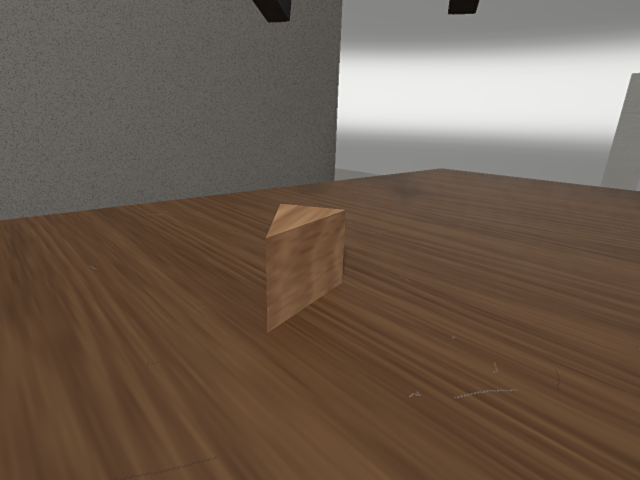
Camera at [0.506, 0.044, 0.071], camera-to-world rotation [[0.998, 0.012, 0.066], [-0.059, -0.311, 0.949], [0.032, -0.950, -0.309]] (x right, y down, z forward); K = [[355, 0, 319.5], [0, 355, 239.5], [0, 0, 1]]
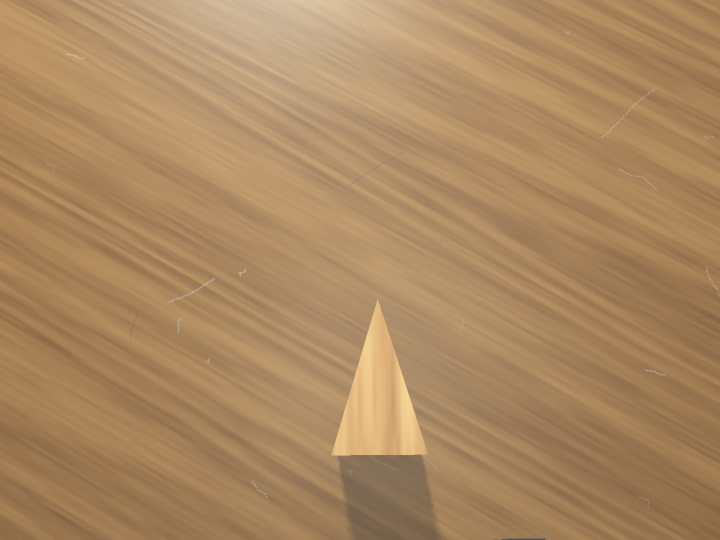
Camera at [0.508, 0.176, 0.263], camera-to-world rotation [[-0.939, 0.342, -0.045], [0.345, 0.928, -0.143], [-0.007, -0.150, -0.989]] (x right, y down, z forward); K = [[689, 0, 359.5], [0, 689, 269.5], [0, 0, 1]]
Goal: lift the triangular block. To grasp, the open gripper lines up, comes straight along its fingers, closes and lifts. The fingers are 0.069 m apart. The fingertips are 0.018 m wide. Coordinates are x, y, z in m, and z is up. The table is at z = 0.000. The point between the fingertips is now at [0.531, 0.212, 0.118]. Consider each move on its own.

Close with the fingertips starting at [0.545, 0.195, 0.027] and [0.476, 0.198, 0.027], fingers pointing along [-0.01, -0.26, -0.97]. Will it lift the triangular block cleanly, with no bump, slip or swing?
Yes.

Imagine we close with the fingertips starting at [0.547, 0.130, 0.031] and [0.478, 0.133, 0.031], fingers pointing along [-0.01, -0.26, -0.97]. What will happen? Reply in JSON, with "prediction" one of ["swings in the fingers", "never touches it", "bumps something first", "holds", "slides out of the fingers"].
{"prediction": "never touches it"}

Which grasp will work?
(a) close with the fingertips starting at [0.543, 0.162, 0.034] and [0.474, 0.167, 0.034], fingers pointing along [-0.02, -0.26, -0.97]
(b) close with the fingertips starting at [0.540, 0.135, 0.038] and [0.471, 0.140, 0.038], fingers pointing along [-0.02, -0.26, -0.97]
(a)
